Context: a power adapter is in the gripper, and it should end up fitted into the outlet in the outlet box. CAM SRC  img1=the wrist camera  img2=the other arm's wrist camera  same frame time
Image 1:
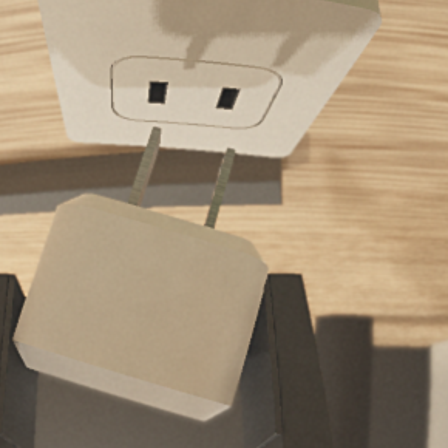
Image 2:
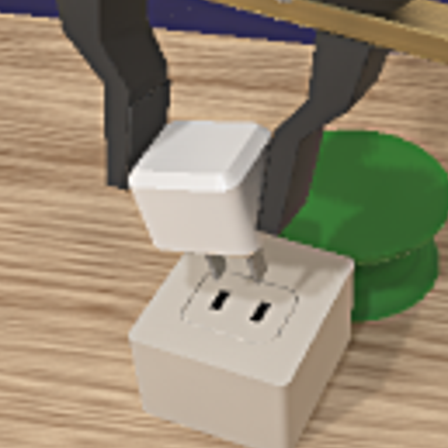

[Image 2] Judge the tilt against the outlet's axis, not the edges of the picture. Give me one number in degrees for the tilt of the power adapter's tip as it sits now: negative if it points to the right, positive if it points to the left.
-12°
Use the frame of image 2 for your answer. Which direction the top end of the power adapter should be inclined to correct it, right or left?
It should be inclined to the right.
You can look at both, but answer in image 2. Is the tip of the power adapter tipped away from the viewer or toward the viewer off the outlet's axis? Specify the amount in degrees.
6 degrees toward
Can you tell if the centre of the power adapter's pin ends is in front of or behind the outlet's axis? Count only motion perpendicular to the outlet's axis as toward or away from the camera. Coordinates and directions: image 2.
behind
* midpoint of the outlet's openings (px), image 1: (192, 95)
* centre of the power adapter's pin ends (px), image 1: (193, 144)
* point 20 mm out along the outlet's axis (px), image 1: (189, 198)
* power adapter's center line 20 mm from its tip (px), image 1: (160, 252)
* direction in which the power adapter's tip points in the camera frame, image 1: [0.29, -0.95, 0.13]
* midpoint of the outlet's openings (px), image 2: (240, 306)
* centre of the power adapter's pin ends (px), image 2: (241, 275)
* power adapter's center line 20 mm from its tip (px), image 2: (221, 219)
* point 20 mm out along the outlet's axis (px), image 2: (236, 255)
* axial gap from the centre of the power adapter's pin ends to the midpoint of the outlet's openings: 11 mm
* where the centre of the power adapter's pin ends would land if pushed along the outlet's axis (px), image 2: (243, 302)
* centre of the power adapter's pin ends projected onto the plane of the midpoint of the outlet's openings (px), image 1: (194, 90)
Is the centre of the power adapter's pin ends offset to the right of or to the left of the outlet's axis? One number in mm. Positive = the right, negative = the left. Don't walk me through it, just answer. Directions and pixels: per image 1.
0
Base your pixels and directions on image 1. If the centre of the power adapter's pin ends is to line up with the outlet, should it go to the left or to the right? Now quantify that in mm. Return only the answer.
0 mm
